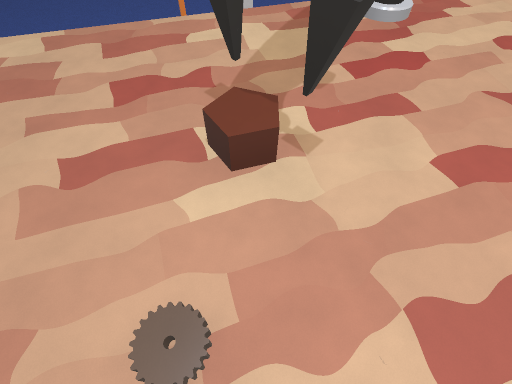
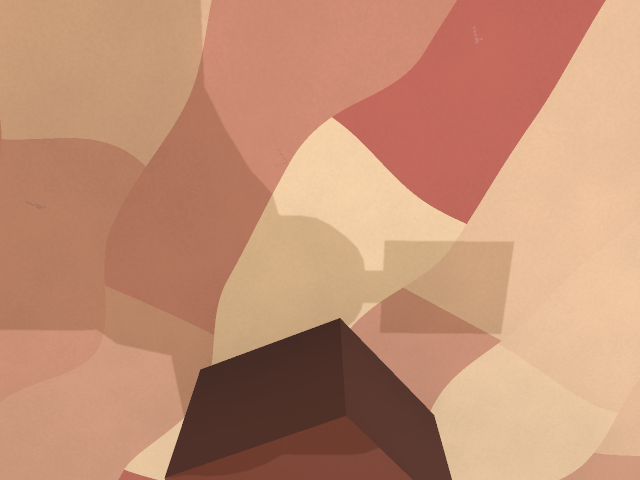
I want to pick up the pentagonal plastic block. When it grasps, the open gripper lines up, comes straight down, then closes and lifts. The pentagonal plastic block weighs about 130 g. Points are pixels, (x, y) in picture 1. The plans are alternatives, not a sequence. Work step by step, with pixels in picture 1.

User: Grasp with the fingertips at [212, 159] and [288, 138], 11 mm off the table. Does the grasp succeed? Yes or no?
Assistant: Way in: clear.
The fingers overlap it by 32 mm from their tips.
Width at the pads: 57 mm
Once gripped, the pads press on it about 20° from head-on.
Weight: about 130 g
Center of mass: [244, 128], 17 mm horizontally from the middle of where it's gripped
The pads can hold that.
Answer: Yes

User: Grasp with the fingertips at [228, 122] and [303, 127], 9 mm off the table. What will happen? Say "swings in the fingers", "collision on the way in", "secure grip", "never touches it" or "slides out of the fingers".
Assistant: Way in: a finger hits the pentagonal plastic block at [226, 92].
Answer: collision on the way in

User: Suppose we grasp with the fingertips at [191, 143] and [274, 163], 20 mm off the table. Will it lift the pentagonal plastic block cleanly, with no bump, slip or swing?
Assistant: Way in: clear.
The fingers overlap it by 23 mm from their tips.
They only catch its edge, so the first finger pushes it aside.
Answer: No.
